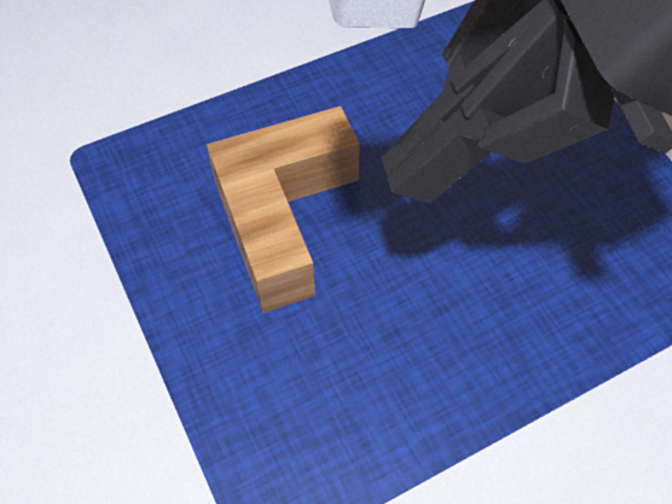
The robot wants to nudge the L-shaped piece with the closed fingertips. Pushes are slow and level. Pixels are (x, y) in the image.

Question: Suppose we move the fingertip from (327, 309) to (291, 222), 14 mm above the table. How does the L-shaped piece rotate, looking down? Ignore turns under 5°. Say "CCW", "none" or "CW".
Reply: none
